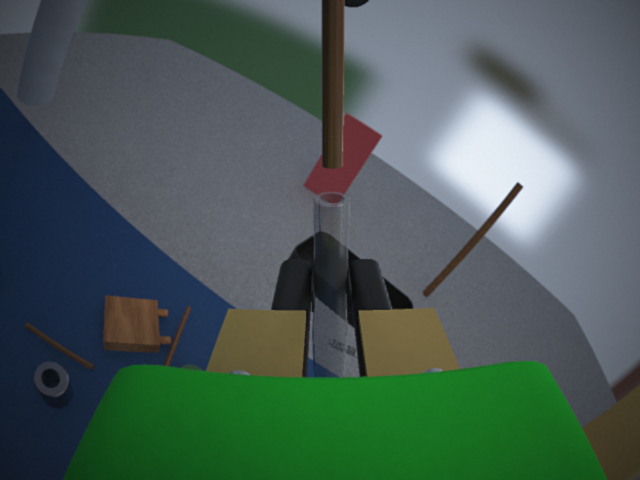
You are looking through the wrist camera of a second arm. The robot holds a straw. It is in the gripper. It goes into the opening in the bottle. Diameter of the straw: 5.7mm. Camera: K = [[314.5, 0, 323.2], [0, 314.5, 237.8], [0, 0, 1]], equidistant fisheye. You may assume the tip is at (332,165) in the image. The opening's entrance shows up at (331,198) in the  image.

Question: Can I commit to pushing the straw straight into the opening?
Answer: Yes. It's lined up and straight, so push it straight in.
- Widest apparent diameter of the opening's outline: 25 px
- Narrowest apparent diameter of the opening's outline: 10 px
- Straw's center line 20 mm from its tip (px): (332,94)
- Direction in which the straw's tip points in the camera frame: [0.00, 0.87, 0.50]
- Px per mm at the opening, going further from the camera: 1.3
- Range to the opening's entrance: 9.2 cm
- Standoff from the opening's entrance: 9.9 mm
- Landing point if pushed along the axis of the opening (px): (331,198)
